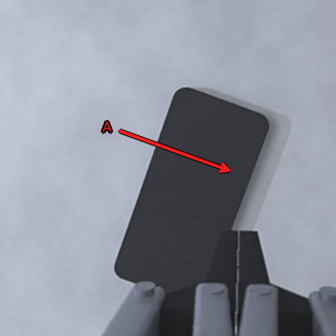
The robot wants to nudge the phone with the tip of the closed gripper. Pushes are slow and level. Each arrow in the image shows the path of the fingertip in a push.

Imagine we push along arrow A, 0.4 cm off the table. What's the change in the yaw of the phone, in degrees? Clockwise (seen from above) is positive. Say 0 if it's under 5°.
37

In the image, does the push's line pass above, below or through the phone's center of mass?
Above it

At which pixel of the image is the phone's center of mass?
[190, 196]

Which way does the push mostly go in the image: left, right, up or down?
right

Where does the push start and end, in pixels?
From [120, 131] to [228, 170]
